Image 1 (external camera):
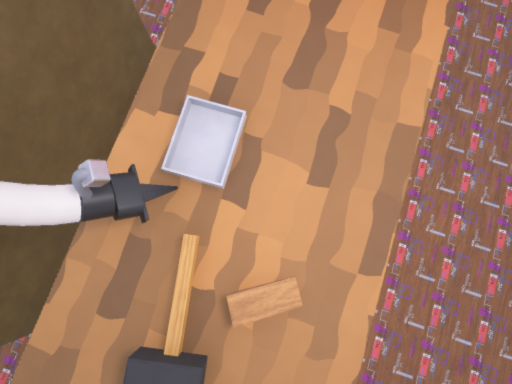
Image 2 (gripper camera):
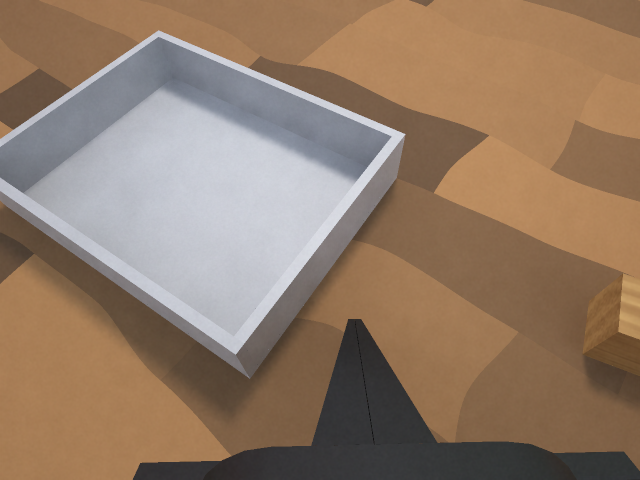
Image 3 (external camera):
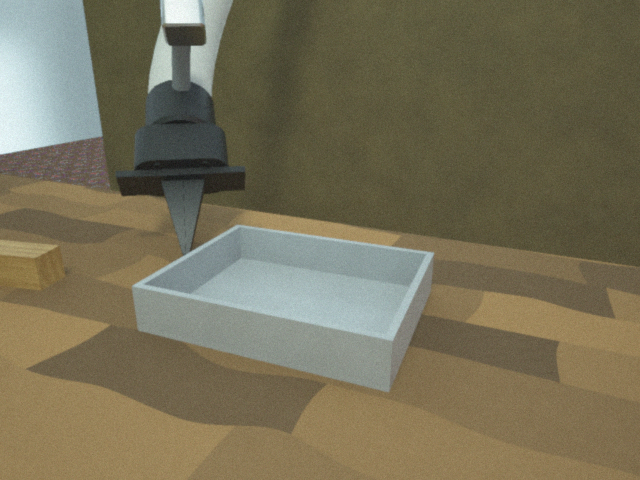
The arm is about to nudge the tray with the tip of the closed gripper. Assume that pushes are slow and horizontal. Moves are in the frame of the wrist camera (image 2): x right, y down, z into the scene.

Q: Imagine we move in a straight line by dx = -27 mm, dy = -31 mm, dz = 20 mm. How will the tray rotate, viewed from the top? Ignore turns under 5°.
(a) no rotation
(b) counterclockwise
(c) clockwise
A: a

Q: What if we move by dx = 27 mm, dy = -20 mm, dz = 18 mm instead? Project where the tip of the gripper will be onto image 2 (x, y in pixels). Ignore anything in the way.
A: (420, 262)
